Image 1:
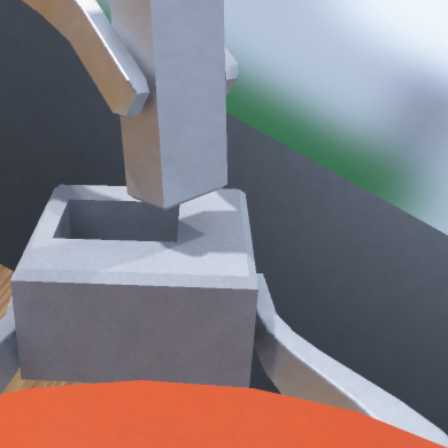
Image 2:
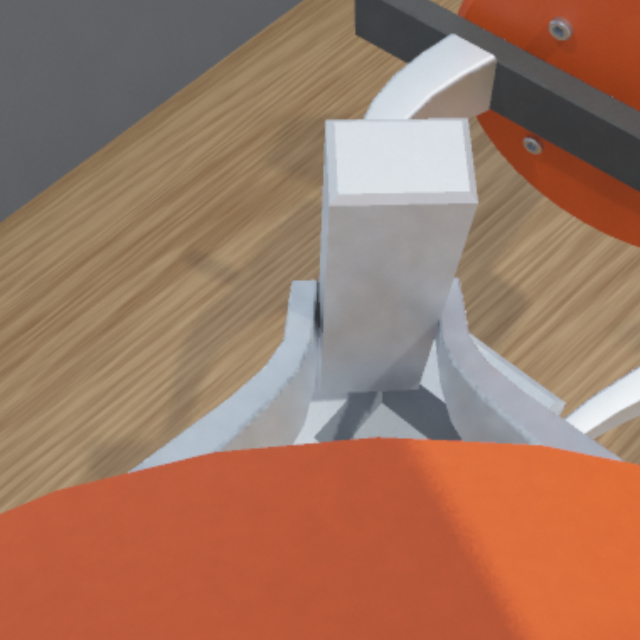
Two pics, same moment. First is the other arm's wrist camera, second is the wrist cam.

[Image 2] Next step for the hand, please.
Tilt the held block's tail end 2.7° left and 3.8° away from the camera, pivoting on its tip. Twist it 43.1° clockwise, as seen from its tail end. Shift the held block 7.0 mm right and 9.5 mm towards the camera. Then push it straight in.

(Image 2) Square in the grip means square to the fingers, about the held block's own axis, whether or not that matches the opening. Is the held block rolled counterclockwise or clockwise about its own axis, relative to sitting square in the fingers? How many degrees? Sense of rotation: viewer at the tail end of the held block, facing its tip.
2.7° counterclockwise
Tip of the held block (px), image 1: [177, 193]
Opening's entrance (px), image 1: [119, 219]
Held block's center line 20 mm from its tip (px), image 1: [171, 82]
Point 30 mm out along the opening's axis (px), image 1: [116, 60]
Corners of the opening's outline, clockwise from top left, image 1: [68, 199], [179, 202], [177, 242], [52, 238]
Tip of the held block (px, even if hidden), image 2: [366, 362]
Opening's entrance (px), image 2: [405, 439]
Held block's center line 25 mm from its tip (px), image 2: [377, 299]
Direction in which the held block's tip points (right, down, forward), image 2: [-0.09, 0.45, 0.89]
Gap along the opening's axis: 7.3 mm
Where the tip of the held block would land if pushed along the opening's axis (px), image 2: [366, 380]
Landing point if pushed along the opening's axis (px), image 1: [176, 229]
